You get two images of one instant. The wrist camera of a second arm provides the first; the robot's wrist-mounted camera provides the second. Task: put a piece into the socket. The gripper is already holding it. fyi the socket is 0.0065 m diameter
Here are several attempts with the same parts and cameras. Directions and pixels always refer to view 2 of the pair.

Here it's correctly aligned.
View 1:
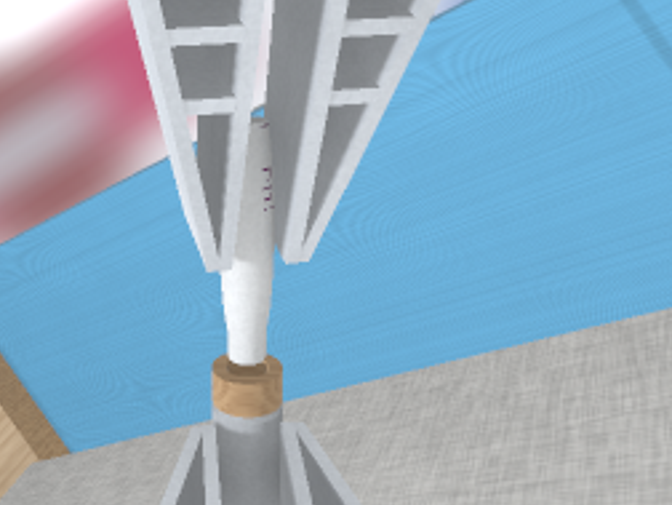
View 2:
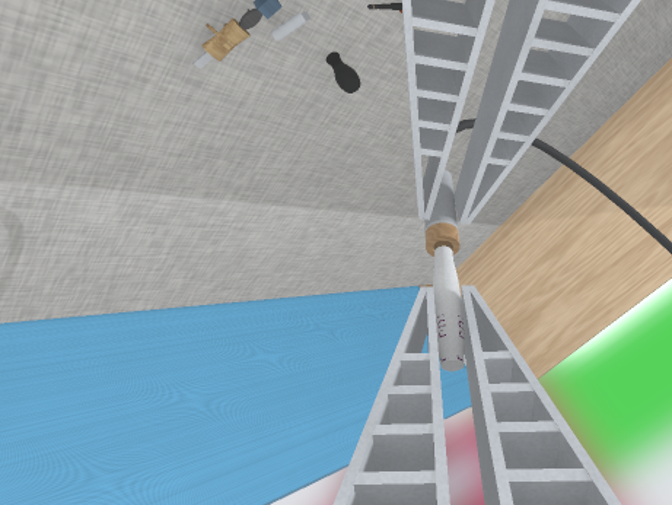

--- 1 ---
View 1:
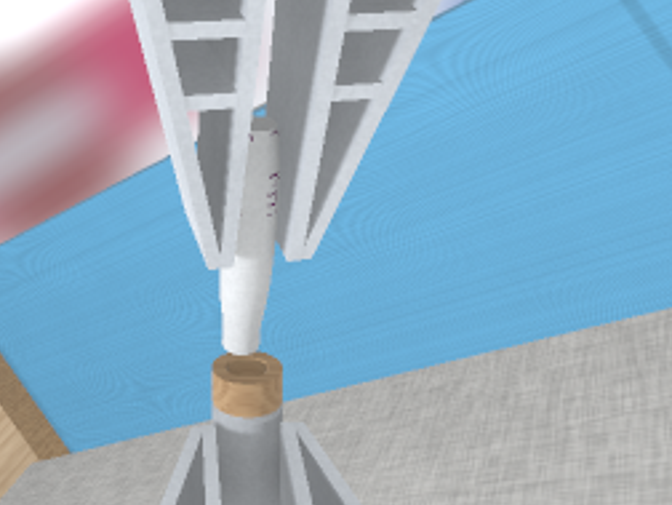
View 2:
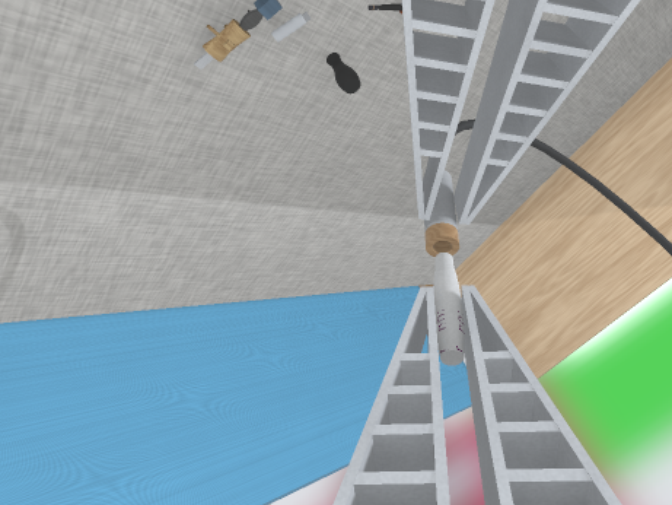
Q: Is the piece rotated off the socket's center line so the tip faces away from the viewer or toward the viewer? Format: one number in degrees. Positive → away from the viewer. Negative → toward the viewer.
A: 10
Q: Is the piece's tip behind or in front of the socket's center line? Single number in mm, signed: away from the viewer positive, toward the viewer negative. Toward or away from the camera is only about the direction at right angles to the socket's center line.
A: 2.7
